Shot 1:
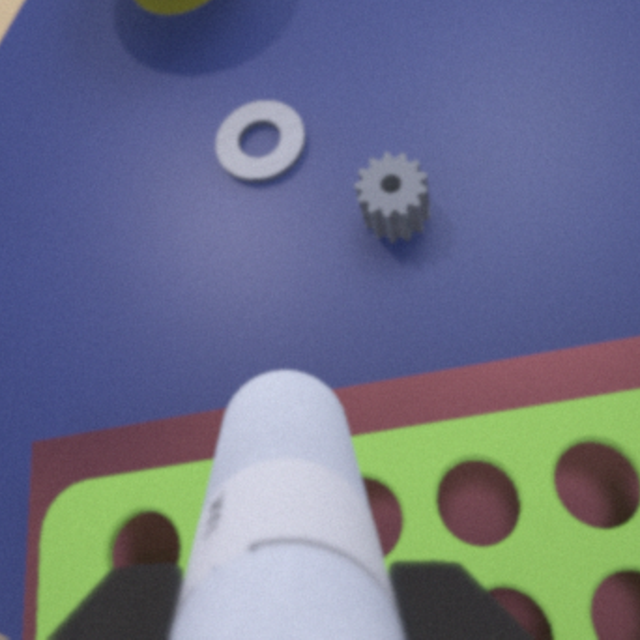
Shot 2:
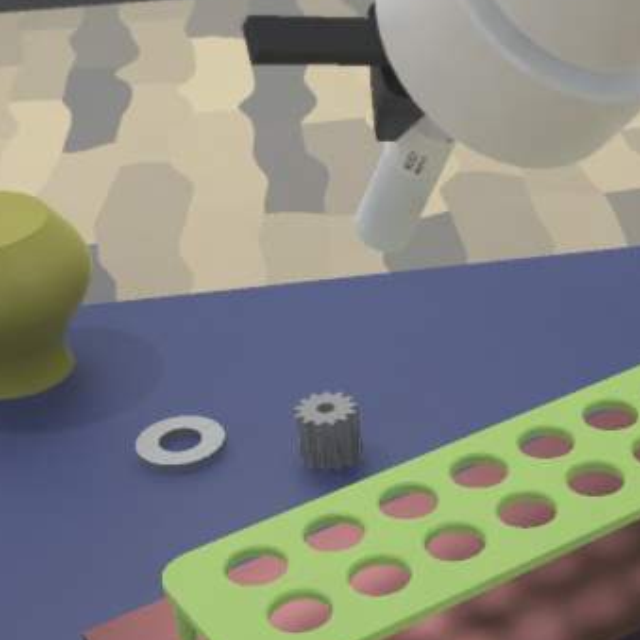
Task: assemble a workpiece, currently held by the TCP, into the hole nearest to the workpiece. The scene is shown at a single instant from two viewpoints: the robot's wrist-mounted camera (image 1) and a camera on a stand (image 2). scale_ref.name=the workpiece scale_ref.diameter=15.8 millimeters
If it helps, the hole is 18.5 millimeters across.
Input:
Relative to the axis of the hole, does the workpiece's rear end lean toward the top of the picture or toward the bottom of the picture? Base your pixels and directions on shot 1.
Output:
Down
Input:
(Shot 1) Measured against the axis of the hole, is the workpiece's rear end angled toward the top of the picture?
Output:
No
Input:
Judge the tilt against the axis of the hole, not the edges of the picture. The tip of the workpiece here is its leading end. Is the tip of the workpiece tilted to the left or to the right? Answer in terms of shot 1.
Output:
The tip is tilted to the left.
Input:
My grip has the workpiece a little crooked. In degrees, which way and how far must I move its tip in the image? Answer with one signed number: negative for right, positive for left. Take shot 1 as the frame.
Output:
-11°
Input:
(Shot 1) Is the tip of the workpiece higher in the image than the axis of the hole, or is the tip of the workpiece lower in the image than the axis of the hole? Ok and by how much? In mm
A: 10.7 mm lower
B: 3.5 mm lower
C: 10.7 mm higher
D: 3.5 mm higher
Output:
D
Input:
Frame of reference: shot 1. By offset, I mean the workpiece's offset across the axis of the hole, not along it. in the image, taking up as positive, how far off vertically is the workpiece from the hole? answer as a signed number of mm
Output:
+3.5 mm
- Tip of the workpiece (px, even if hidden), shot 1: (284, 430)
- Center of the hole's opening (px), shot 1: (361, 518)
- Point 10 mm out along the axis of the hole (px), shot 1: (356, 514)
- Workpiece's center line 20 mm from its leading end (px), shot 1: (285, 497)
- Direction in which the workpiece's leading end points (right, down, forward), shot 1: [-0.01, -0.02, 1.00]
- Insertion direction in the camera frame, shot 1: [0.21, 0.46, 0.86]
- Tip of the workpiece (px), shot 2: (380, 231)
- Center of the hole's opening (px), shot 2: (408, 500)
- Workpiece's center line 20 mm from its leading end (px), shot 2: (402, 183)
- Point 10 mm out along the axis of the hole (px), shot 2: (405, 473)
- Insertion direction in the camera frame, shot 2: [0.02, 0.78, 0.62]
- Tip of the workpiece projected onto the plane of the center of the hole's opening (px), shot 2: (407, 493)
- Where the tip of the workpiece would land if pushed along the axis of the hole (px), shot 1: (367, 501)
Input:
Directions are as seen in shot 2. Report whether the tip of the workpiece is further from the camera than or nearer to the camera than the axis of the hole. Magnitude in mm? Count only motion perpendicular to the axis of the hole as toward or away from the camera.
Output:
3.8 mm further
